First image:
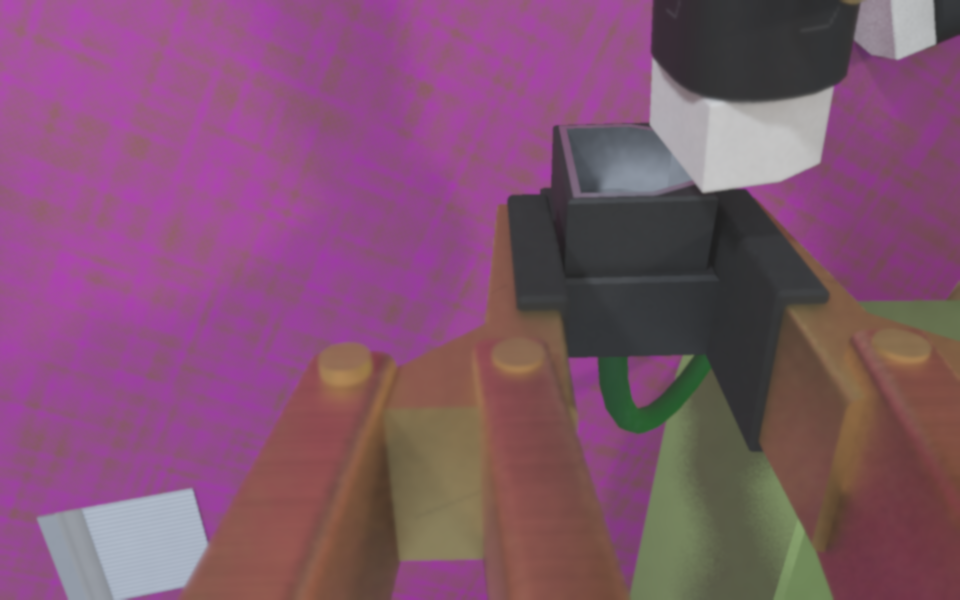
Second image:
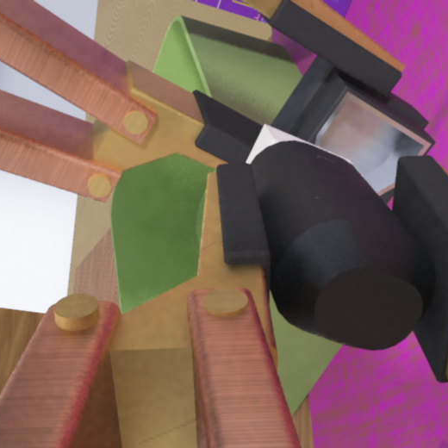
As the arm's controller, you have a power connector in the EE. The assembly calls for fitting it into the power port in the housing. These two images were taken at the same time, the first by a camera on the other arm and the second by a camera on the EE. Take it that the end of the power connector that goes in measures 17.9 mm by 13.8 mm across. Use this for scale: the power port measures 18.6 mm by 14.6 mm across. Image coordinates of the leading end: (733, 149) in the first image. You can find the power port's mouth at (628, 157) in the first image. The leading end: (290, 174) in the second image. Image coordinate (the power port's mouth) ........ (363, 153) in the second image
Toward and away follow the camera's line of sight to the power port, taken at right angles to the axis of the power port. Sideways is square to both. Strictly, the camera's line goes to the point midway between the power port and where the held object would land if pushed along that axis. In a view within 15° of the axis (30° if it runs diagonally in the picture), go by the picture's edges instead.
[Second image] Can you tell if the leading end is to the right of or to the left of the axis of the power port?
Left
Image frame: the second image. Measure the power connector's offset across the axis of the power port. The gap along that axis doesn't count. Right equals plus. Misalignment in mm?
-14 mm
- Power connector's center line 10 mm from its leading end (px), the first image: (743, 61)
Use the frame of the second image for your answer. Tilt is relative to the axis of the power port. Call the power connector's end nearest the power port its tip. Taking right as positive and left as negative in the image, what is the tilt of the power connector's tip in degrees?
-3.6°
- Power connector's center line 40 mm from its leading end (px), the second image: (347, 273)
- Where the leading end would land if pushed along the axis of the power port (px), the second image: (285, 161)
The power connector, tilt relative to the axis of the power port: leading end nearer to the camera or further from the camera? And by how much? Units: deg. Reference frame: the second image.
Further, 0.6°
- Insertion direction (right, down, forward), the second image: [-0.02, -0.49, 0.87]
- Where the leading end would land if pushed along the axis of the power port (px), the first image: (723, 203)
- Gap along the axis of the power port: 7 mm
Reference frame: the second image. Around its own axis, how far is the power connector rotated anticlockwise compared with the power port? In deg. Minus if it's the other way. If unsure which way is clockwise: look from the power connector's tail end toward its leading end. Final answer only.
7.0
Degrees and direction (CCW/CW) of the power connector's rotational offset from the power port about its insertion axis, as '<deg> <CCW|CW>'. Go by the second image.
7.0 CCW
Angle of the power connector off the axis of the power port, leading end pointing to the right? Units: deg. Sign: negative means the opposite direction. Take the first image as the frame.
3.7
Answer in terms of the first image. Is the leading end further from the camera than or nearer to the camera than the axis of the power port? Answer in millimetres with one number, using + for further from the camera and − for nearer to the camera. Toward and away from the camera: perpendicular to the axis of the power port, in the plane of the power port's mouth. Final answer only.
-10
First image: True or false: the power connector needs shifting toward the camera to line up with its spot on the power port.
False
